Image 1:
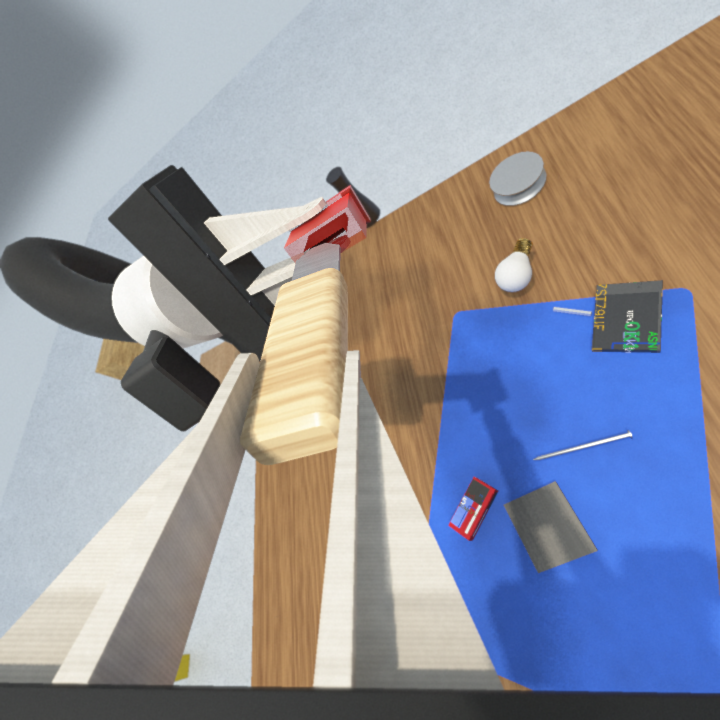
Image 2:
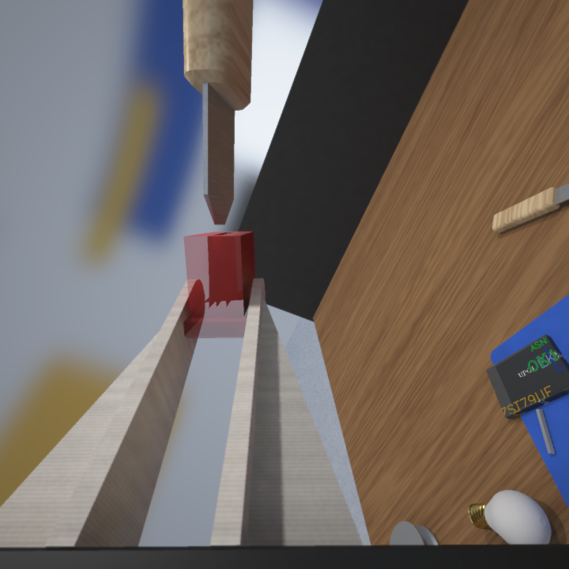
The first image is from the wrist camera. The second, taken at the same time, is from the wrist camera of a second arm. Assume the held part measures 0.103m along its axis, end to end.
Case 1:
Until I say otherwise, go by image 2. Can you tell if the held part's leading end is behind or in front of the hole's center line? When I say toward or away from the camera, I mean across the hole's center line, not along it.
in front

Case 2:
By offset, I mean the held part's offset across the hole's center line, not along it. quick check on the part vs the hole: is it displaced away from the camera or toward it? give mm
toward the camera, 2 mm

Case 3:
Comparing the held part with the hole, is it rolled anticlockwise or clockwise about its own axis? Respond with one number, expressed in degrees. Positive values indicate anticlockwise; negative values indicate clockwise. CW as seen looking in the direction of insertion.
-11

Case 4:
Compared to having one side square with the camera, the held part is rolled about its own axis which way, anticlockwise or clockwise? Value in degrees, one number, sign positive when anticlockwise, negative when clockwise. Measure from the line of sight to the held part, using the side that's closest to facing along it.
-23

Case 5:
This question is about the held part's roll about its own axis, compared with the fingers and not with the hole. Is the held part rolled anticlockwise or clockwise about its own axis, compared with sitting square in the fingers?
anticlockwise

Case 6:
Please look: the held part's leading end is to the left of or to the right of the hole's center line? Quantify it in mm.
left, 1 mm

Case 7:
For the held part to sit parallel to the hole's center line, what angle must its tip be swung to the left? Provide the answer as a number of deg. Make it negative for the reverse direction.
-4

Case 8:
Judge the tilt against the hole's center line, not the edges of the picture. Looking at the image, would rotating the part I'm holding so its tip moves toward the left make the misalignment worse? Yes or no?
Yes
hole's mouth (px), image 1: [324, 243]
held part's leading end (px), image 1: [319, 246]
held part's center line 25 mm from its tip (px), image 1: [315, 274]
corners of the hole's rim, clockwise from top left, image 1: [303, 252], [343, 227], [346, 233], [307, 258]
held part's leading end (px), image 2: [219, 224]
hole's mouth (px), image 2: [224, 233]
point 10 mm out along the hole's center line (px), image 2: [222, 200]
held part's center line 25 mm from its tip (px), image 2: [220, 136]
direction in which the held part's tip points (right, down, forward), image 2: [-0.05, 0.98, 0.20]
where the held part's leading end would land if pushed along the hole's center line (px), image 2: [220, 233]
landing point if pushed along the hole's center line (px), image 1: [319, 243]

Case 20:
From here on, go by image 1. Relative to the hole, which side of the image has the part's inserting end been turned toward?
Left
